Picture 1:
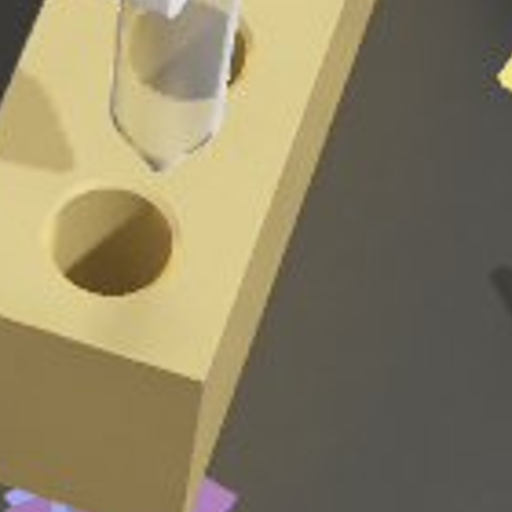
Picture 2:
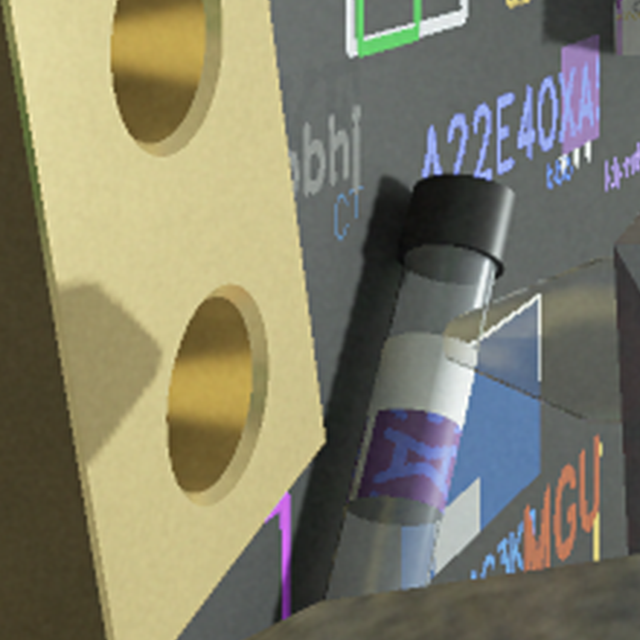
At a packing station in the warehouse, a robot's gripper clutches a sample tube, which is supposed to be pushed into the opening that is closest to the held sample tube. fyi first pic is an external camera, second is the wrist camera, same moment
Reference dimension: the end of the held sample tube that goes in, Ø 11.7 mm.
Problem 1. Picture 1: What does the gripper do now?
Move the sample tube 4.2 mm to the left and 1.3 mm nearer to the camera. Then push it straight in.
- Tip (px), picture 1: (159, 160)
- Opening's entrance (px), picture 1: (111, 237)
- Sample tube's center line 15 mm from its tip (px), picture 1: (168, 83)
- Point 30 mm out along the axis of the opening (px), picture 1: (126, 90)
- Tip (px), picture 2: (450, 339)
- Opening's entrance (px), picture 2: (220, 393)
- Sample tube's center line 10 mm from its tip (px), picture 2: (589, 339)
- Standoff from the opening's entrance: 15.1 mm
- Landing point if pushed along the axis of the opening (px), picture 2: (240, 339)
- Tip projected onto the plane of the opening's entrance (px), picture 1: (150, 232)
